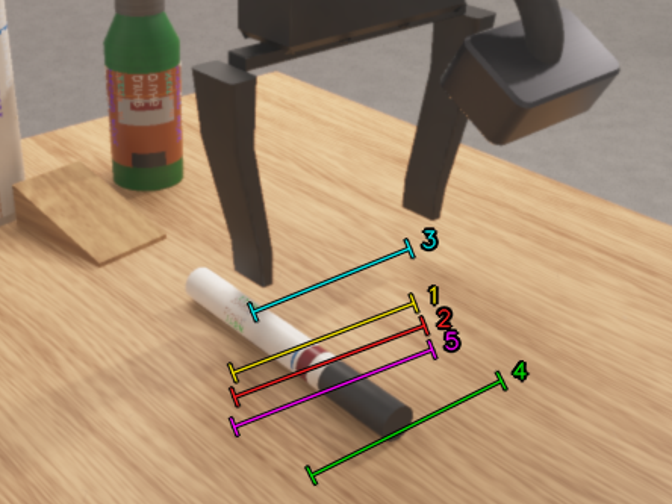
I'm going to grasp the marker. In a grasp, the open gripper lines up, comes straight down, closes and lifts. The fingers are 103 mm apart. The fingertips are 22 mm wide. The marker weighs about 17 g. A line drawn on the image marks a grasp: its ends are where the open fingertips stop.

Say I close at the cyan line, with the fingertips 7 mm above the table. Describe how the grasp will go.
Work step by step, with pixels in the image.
Open fingertips: [253, 312] and [409, 248]
Way in: a finger hits the marker at [239, 297].
Answer: A finger hits the marker on the way in.
